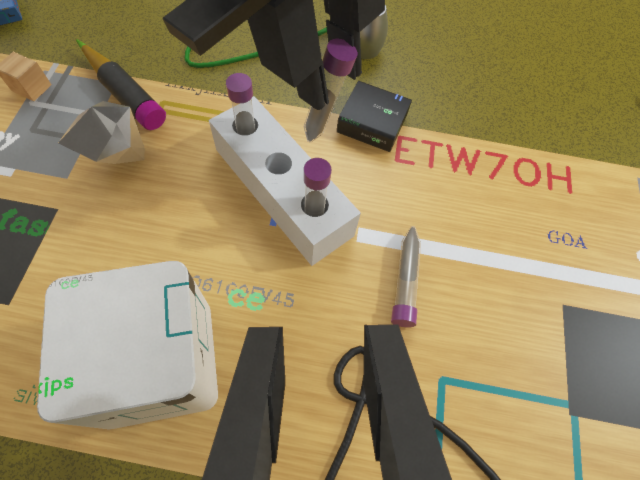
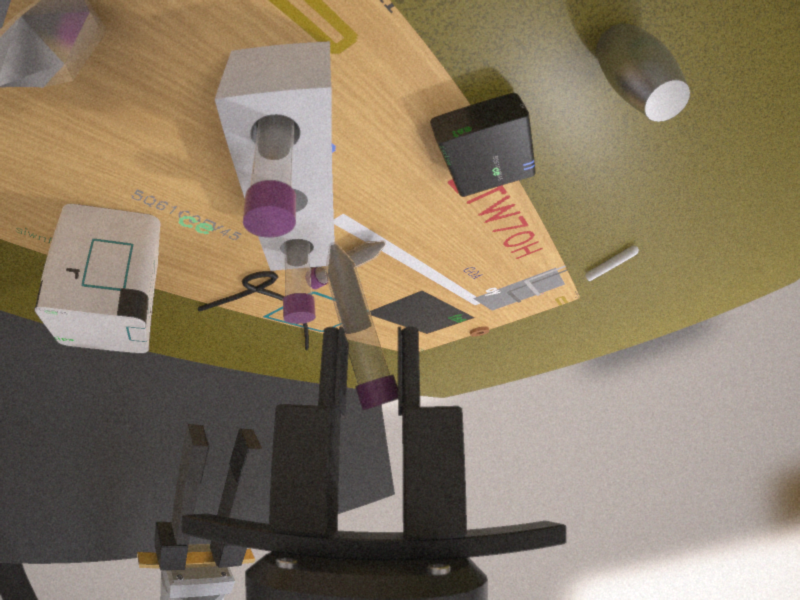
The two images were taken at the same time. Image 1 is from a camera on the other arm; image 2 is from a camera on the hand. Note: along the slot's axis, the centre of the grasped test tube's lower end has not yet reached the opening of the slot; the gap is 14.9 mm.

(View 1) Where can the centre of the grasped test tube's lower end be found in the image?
(309, 140)

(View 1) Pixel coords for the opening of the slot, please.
(278, 163)

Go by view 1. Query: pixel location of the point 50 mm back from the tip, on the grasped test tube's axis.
(337, 62)

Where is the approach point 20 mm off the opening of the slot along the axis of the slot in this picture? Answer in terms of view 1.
(277, 139)

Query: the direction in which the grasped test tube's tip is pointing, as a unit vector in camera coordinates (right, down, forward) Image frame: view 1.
[-0.26, 0.45, 0.86]

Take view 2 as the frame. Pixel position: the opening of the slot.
(287, 201)

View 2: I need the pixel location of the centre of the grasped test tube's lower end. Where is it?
(333, 243)

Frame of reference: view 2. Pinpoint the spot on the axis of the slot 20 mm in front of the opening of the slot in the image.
(287, 249)

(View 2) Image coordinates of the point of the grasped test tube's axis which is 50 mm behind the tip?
(375, 384)

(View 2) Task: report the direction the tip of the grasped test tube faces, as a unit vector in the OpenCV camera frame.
[-0.31, -0.92, 0.24]

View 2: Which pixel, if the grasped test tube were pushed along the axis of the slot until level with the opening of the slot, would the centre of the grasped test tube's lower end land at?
(330, 209)

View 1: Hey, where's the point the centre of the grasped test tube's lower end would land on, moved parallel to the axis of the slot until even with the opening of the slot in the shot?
(308, 158)

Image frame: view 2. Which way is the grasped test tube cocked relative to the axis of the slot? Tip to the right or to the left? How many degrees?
left, 11 degrees

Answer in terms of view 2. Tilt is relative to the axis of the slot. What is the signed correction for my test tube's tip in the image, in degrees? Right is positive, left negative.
11°

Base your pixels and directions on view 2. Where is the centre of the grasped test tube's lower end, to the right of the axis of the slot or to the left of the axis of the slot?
right

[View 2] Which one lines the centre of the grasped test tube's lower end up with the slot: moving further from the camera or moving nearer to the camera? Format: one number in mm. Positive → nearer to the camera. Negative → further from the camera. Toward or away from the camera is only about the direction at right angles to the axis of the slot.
5.9

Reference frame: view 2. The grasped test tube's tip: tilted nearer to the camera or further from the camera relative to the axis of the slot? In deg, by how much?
nearer, 5 degrees

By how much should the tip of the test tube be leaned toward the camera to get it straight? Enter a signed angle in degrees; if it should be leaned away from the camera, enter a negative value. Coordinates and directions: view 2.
-5°

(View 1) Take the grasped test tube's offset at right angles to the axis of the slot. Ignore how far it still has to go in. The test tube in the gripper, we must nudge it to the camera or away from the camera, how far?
To the camera, 3.5 mm.

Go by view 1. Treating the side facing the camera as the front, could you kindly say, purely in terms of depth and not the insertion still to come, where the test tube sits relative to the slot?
Behind it
